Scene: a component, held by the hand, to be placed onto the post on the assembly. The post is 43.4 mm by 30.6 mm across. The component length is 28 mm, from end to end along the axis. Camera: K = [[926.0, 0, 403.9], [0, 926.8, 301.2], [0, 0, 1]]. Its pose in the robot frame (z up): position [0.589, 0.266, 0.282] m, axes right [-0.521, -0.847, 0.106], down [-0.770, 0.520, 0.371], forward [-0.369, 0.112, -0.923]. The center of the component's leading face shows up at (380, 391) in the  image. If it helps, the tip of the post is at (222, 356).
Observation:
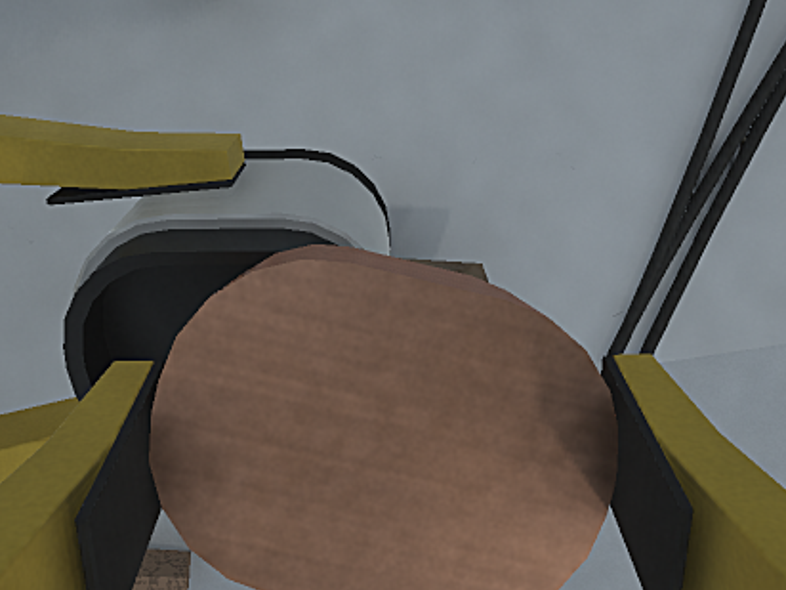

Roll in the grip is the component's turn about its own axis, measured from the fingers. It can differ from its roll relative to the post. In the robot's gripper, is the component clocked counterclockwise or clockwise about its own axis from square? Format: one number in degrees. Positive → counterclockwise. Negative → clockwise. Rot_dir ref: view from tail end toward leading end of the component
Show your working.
Across its leading end, its midline runs from (200, 350) to (554, 431)
Square in the fingers, that would run from (196, 395) to (560, 388)
So it's rolled about 14° clockwise
Final answer: -14

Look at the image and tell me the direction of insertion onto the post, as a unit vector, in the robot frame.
[-0.05, -0.06, -1.00]

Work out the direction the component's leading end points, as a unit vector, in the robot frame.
[-0.25, 0.10, -0.96]

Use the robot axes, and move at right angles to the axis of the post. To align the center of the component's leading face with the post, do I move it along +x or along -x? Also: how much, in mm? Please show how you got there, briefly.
Move right ≈ -22.0 mm, along [-0.68, -0.72, 0.08]
Move to the far side ≈ 2.0 mm, along [-0.73, 0.69, -0.01]
x: -22.0 × -0.68 + 2.0 × -0.73 = 13.5 mm
Final answer: 13.5 mm +x

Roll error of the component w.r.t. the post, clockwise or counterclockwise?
clockwise

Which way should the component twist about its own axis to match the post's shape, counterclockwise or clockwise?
counterclockwise

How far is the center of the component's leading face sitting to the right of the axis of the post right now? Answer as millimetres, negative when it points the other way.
22.0

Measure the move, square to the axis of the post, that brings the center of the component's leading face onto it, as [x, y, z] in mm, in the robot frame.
[13.6, 17.3, -1.8]

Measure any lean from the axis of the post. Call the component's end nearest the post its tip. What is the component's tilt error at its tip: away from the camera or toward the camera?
The tip is off by 15° away from the camera.

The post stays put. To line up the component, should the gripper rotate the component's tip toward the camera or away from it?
Rotate the tip 15° toward the camera.

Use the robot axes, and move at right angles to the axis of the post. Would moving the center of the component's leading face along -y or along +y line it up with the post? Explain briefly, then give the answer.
Move right ≈ -22.0 mm, along [-0.68, -0.72, 0.08]
Move to the far side ≈ 2.0 mm, along [-0.73, 0.69, -0.01]
y: -22.0 × -0.72 + 2.0 × 0.69 = 17.2 mm
Final answer: +y
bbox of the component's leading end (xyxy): [196, 245, 559, 532]
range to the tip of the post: 13.1 cm
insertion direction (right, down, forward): [-0.03, -0.36, 0.93]
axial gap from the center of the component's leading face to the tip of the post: 6.4 mm
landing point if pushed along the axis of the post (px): (380, 371)
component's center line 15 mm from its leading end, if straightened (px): (380, 449)
